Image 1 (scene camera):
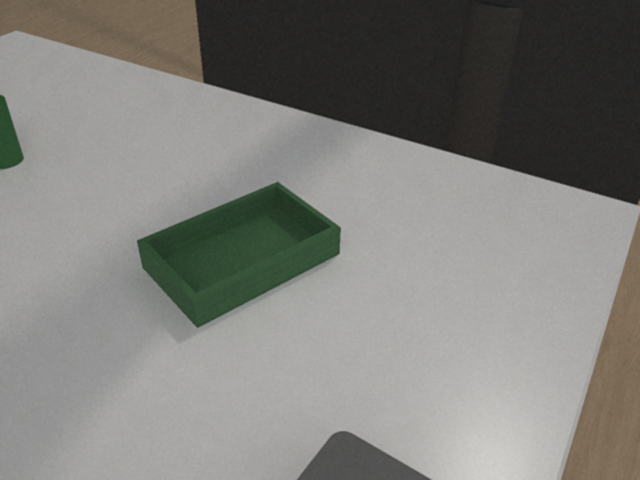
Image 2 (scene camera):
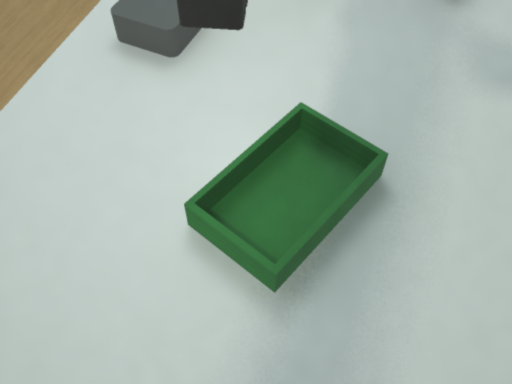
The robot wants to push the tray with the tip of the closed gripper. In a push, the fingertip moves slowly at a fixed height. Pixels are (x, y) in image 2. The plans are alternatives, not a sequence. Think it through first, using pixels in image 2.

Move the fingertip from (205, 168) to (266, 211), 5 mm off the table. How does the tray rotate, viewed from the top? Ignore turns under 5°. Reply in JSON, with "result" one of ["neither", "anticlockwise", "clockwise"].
Center of mass: (288, 192)
Looking along the push, its line passes 18 mm right of the center of mass.
Pushing on the right turns it counterclockwise.
Answer: {"result": "anticlockwise"}

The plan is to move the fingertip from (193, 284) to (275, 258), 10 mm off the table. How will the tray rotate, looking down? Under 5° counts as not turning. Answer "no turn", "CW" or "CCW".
Center of mass: (288, 192)
Looking along the push, its line passes 40 mm right of the center of mass.
Pushing on the right turns it counterclockwise.
Answer: CCW

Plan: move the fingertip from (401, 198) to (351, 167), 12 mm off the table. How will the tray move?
Center of mass: (288, 192)
Looking along the push, its line passes 36 mm right of the center of mass.
Pushing on the right turns it counterclockwise.
Answer: It slides, and turns counterclockwise by about 15° (seen from above).

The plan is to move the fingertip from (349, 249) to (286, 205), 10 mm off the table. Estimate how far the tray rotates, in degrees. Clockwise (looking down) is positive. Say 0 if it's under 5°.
Center of mass: (288, 192)
Looking along the push, its line passes 10 mm left of the center of mass.
Pushing on the left turns it clockwise.
Answer: 15

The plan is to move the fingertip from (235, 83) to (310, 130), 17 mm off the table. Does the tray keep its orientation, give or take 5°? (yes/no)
Center of mass: (288, 192)
Looking along the push, its line passes 40 mm left of the center of mass.
Pushing on the left turns it clockwise.
Answer: no

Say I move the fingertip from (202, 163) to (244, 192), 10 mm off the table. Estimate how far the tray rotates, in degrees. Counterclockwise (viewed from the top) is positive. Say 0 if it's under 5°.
Center of mass: (288, 192)
Looking along the push, its line passes 19 mm right of the center of mass.
Pushing on the right turns it counterclockwise.
Answer: 17
